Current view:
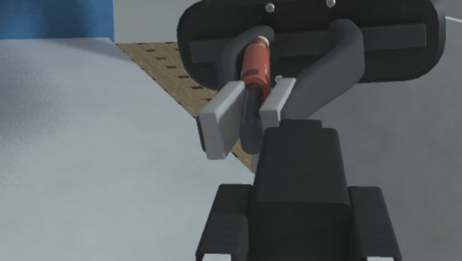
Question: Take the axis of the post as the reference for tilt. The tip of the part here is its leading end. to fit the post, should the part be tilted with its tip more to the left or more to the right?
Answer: left
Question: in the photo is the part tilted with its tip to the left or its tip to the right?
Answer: right
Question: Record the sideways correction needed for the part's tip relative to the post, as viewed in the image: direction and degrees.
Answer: Left, 5°
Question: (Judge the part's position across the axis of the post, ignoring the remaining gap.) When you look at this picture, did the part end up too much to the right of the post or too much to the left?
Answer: right
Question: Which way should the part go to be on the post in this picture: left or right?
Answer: left
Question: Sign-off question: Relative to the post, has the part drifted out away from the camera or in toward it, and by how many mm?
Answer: Out away from the camera, 1.1 mm
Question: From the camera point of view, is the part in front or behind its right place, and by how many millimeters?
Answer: Behind, 1.1 mm
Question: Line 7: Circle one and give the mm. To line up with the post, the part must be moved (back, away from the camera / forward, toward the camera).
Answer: Forward, toward the camera, 1.1 mm
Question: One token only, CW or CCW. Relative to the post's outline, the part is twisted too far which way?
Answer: CW
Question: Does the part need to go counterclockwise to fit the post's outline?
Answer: Yes
